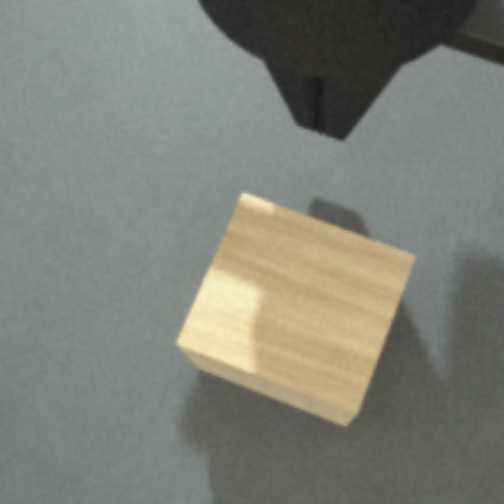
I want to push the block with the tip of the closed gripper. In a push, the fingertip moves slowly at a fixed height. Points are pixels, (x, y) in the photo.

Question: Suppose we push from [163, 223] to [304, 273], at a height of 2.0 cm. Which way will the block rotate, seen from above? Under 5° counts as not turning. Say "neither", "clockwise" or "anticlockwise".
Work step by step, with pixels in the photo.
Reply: In the photo, it goes mostly right.
The center of mass is at [297, 316].
The push's line passes above the center of mass.
Pushing right, above the center of mass, turns it clockwise.
Answer: clockwise
